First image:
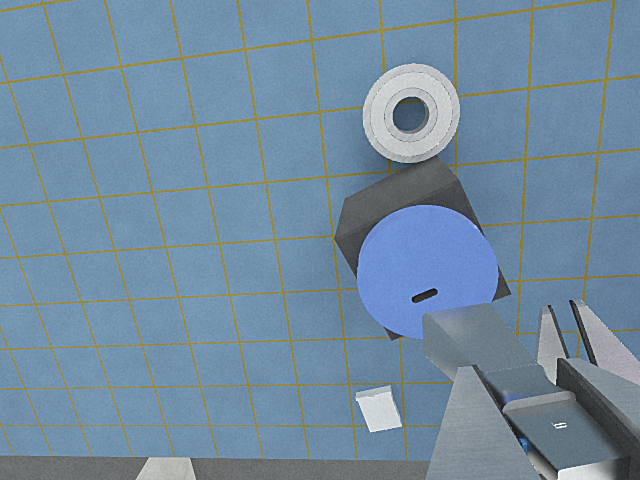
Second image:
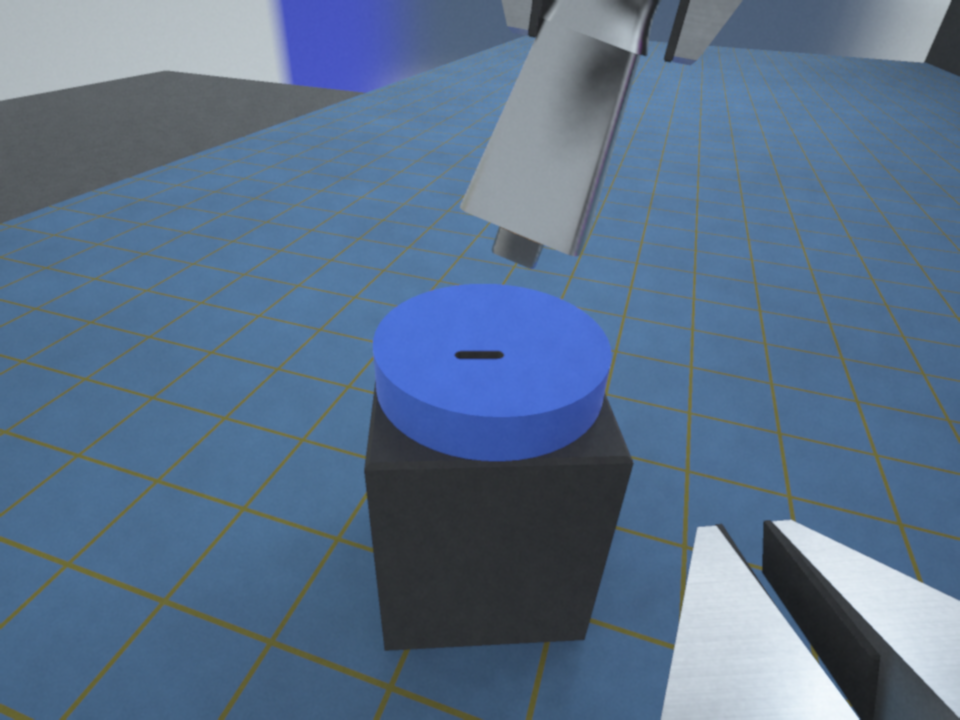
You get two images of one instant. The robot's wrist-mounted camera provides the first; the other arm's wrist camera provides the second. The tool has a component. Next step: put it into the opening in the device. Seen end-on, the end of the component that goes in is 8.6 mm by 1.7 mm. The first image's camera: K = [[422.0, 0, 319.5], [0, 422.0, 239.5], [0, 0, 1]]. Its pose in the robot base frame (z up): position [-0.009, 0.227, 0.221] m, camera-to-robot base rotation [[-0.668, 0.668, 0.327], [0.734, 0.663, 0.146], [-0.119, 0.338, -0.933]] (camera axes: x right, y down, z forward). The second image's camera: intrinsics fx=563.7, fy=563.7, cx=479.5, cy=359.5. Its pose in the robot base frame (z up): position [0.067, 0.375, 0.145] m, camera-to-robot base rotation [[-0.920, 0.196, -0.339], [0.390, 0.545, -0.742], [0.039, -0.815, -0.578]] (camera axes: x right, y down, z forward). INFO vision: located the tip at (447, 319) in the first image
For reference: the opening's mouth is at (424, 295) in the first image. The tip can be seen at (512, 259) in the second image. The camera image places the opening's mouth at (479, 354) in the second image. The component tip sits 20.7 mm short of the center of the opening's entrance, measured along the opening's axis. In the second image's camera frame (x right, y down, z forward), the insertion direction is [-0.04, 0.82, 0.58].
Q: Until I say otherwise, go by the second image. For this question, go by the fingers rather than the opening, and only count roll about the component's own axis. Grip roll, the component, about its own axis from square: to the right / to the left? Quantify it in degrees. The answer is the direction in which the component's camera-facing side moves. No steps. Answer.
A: 0°

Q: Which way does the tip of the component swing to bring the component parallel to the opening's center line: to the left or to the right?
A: right

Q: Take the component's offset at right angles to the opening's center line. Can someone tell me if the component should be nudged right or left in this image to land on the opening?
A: It should be nudged left.

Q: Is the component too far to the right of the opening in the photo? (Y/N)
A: Y

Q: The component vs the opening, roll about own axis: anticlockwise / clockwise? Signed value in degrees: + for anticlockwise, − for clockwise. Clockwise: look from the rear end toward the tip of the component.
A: -22

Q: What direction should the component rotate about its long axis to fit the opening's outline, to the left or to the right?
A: right

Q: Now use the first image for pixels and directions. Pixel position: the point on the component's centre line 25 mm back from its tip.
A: (486, 361)

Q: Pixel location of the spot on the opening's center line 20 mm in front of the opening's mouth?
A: (431, 324)

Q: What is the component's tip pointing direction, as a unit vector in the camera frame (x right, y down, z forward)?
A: [-0.11, -0.24, 0.96]

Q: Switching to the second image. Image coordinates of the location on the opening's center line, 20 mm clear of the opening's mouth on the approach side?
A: (483, 263)

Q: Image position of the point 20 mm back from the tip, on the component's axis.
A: (553, 149)

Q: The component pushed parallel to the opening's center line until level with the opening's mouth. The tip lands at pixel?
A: (505, 354)

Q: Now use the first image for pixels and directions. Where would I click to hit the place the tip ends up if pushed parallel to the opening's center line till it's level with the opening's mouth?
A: (438, 289)
